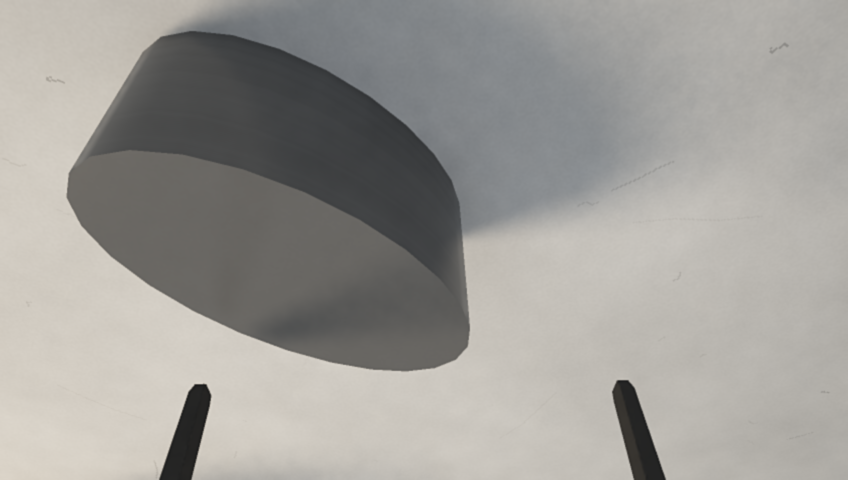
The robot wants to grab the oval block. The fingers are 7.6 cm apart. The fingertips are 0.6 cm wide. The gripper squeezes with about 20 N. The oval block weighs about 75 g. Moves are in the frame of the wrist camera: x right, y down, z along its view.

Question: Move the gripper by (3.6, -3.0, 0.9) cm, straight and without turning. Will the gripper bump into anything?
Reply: Yes

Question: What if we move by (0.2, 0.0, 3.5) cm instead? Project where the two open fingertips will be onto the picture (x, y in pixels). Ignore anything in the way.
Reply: (266, 355) and (577, 352)

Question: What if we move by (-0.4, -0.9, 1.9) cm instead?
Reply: (222, 327) and (571, 325)

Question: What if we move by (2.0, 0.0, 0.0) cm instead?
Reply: (317, 390) and (721, 386)

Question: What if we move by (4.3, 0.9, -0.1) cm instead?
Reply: (442, 441) and (847, 437)

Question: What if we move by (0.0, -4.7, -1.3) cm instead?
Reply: (180, 123) and (637, 122)
